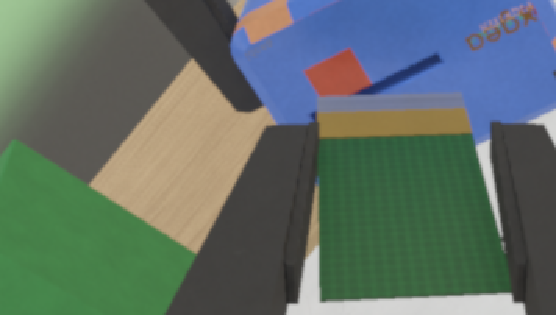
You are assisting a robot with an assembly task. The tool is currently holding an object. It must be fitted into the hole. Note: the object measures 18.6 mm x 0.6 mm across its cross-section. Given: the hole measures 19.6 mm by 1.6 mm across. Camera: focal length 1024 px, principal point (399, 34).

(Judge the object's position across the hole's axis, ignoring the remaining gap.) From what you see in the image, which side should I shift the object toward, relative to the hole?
The left

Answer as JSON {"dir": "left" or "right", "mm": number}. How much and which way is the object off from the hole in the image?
{"dir": "right", "mm": 1.8}

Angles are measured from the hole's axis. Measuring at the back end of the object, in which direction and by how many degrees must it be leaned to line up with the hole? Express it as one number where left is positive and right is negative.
+4°

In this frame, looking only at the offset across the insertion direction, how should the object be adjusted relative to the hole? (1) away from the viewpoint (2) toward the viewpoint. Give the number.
1

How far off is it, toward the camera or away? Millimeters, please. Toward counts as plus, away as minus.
+2.0 mm

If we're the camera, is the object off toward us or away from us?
toward us

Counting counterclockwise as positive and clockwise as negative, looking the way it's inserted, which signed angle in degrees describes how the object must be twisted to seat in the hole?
29°

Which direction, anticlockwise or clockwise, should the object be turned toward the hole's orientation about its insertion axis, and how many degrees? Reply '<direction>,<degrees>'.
anticlockwise,29

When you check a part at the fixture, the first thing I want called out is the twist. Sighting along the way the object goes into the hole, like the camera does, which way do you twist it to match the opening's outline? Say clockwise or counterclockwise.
counterclockwise

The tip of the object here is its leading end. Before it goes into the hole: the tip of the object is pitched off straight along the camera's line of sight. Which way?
Toward the lens
